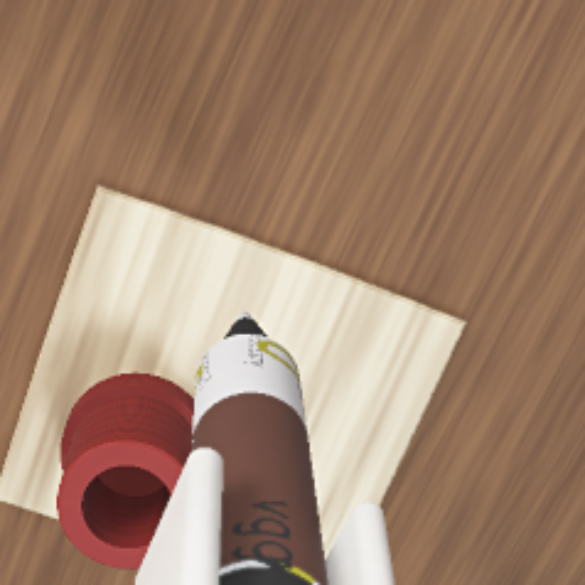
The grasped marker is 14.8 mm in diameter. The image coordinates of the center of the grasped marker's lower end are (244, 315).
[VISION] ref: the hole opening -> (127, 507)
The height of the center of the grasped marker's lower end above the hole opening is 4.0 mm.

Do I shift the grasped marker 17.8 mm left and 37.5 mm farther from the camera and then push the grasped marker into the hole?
No. Swing the grasped marker's tail end 4.9° closer to the camera, pivoting on its leading end. Then make that move, and push it straight in.
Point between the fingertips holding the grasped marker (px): (256, 545)
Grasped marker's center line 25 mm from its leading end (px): (247, 380)
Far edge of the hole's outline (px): (126, 548)
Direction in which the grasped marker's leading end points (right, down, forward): [-0.02, -0.55, 0.83]
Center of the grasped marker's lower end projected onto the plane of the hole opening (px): (244, 308)
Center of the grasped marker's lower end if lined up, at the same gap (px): (125, 517)
